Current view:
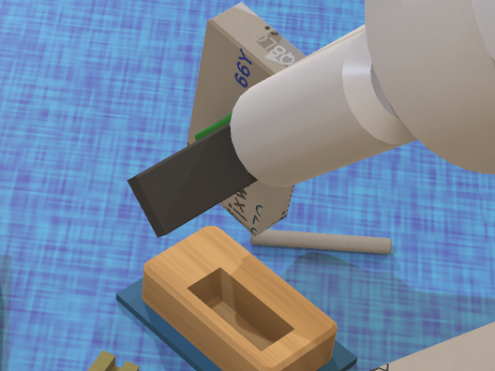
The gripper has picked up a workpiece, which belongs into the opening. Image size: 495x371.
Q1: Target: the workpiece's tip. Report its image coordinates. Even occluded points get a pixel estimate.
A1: [233, 194]
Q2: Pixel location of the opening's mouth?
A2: [240, 308]
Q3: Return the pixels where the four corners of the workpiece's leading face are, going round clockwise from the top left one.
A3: [186, 171], [213, 155], [282, 218], [255, 235]
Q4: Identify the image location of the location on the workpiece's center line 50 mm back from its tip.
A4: [256, 86]
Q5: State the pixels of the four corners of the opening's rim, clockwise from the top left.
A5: [186, 288], [220, 267], [294, 328], [261, 351]
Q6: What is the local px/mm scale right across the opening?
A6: 2.9
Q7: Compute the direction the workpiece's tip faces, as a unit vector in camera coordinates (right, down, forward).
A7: [-0.10, 0.59, 0.80]
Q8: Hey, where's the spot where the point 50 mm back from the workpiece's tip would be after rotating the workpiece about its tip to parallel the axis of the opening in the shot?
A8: [248, 73]
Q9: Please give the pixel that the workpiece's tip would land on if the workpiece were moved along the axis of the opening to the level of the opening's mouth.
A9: [221, 291]
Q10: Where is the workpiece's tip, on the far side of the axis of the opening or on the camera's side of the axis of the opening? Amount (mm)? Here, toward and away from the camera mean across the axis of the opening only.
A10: Far side, 6.7 mm
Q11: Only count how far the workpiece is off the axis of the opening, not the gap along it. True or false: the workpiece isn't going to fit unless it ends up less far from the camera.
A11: True
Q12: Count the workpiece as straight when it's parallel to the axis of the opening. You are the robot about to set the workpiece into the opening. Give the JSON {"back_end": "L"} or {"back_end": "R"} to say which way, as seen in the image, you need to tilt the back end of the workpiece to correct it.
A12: {"back_end": "L"}
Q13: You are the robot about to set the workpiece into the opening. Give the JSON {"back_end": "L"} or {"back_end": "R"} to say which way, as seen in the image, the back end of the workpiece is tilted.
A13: {"back_end": "R"}
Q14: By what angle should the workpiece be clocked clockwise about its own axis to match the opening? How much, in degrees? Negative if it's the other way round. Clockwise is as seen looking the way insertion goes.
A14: 0
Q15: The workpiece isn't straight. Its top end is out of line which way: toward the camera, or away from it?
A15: toward
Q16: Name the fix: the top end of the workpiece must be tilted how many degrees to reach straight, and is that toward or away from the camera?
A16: 6 degrees away from the camera
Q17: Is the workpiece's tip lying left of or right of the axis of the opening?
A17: Left
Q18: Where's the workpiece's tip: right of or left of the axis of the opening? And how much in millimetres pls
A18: Left, 7.0 mm
